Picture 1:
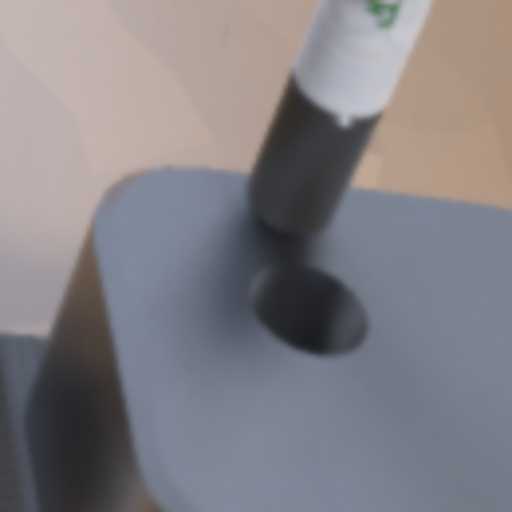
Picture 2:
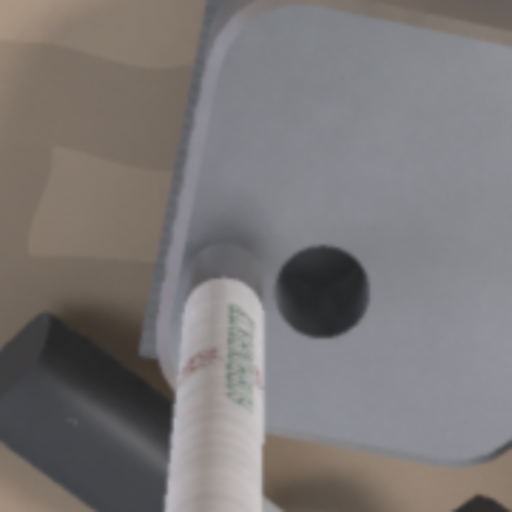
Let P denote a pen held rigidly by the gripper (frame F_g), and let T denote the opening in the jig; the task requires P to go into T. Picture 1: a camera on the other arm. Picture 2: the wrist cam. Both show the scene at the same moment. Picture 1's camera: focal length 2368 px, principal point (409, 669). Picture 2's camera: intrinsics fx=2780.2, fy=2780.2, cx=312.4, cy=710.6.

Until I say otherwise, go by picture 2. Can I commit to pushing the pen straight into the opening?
No. Move the pen 0.011 m to the right and 0.002 m toward the bottom of the picture. Then guide it straight in.
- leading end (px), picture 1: (287, 208)
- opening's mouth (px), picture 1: (309, 309)
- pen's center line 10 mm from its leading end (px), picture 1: (324, 122)
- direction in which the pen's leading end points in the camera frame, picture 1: [-0.34, 0.56, 0.75]
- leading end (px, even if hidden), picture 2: (225, 277)
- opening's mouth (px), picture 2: (322, 292)
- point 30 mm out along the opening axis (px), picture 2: (326, 370)
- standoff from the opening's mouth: 0.001 m
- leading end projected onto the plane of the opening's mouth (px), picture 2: (225, 274)
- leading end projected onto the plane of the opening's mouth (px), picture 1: (283, 217)
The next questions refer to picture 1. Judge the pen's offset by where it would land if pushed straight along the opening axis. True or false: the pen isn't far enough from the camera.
False
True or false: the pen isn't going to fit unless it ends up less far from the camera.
True
